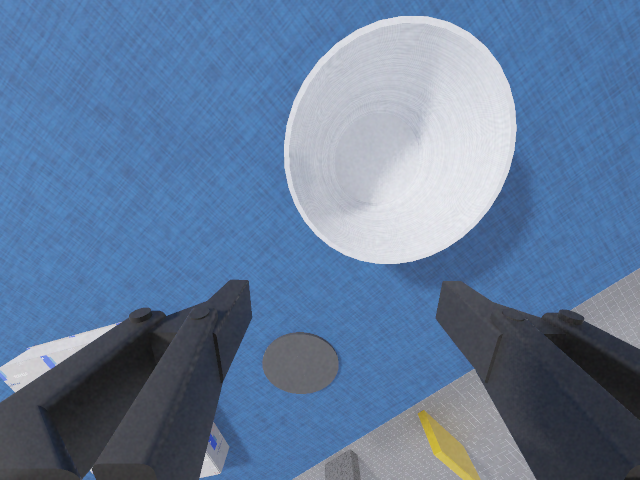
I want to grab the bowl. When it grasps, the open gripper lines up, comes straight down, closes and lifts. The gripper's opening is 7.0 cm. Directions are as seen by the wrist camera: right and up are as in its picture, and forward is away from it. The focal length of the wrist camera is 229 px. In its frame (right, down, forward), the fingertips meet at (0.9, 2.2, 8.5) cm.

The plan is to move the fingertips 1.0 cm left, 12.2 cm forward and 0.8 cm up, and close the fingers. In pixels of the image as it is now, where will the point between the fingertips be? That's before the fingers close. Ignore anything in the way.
(318, 255)

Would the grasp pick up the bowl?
No.

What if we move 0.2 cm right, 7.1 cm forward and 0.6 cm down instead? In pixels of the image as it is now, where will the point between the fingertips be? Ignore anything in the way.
(337, 281)

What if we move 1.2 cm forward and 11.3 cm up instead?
(341, 25)
